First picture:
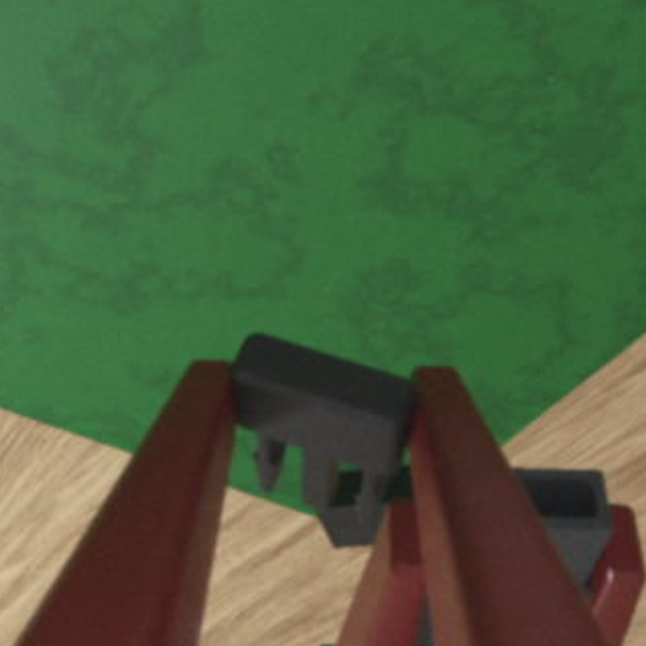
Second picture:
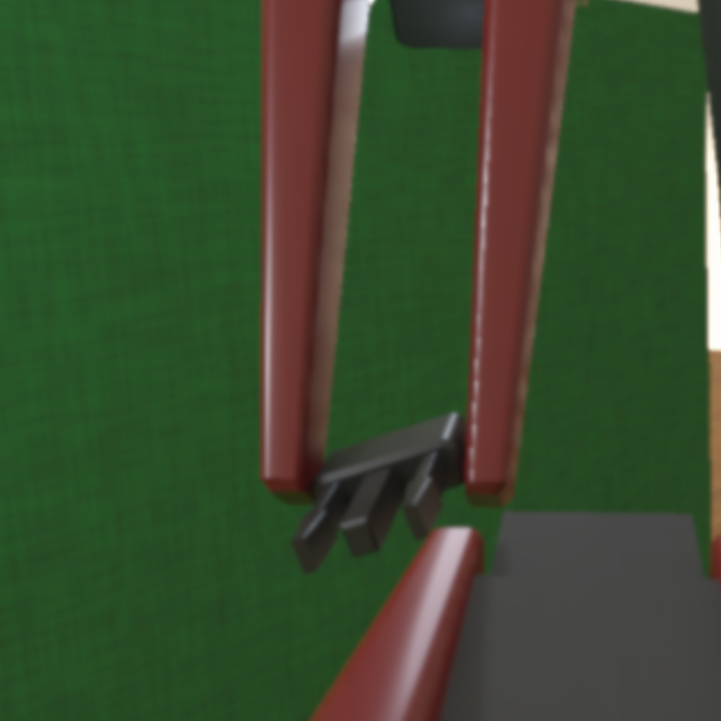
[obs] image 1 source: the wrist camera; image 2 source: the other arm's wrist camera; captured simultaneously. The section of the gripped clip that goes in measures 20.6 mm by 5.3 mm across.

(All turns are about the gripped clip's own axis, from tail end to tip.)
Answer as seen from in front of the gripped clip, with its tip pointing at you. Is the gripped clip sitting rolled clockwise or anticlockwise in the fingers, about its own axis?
anticlockwise

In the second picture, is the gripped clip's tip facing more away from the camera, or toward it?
toward

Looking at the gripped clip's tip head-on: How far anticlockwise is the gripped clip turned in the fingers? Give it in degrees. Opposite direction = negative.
18.7
